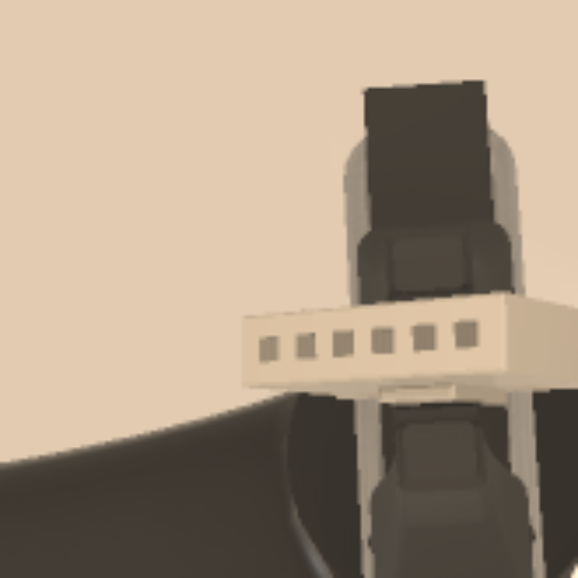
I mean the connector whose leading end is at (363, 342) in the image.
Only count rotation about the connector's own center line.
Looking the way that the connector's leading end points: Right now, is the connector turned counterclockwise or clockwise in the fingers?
counterclockwise
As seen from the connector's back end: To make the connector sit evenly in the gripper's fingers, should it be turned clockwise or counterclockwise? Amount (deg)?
clockwise, 3 deg
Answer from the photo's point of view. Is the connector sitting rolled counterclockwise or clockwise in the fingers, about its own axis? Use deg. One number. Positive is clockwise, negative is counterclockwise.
+3
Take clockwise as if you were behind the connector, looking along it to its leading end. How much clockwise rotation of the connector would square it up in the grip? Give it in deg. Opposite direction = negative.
+3
